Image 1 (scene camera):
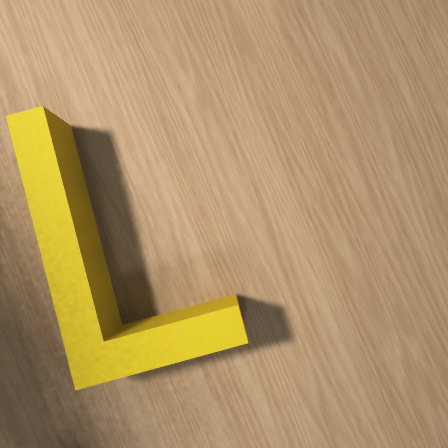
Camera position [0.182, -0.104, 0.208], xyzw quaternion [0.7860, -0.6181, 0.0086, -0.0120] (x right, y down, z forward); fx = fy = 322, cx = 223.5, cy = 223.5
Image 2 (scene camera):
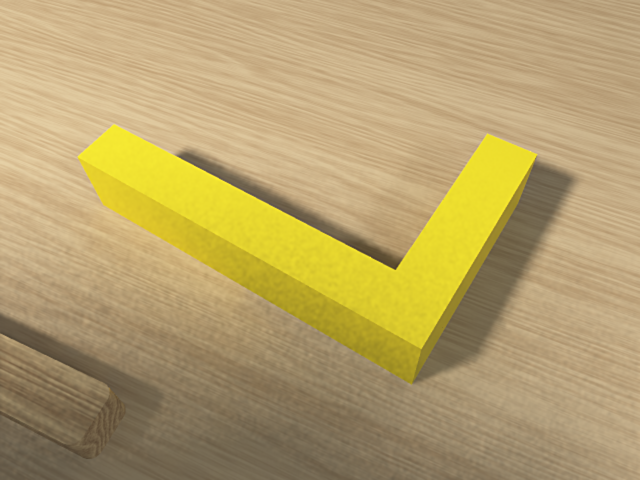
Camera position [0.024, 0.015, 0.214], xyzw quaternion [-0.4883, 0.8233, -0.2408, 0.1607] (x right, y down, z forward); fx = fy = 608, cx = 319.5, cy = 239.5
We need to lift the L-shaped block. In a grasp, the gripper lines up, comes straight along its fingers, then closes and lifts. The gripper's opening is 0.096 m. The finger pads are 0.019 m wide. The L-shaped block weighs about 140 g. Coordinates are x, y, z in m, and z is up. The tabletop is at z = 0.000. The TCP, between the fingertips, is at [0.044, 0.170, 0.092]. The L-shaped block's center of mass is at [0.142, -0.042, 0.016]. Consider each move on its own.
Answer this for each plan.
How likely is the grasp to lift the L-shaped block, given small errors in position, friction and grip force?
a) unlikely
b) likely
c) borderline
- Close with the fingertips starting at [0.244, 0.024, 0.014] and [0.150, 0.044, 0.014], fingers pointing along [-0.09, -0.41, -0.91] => a
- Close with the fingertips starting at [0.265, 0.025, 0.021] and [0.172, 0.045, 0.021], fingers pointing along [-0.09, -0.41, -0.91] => a
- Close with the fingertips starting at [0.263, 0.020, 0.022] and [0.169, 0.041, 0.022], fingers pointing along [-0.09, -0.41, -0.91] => a
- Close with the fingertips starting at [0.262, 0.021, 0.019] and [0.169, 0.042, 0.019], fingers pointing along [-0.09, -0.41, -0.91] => a
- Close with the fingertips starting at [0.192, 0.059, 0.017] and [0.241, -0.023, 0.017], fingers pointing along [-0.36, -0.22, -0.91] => b
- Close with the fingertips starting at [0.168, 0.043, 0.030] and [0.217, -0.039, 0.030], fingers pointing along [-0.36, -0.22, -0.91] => b
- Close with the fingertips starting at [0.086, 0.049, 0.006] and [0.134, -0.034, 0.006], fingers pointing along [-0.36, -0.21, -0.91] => a
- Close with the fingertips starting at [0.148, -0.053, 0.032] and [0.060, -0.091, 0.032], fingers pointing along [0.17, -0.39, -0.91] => b
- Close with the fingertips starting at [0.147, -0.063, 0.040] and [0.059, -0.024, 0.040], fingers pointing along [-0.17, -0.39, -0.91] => a
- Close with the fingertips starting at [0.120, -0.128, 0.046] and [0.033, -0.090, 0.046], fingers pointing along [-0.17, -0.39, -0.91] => a
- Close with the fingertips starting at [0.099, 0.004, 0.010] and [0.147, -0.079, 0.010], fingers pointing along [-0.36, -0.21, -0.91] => b
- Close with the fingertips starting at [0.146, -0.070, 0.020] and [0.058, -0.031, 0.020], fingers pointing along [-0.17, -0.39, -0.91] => b
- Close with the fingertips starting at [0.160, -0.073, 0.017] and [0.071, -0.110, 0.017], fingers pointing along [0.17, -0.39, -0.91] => b
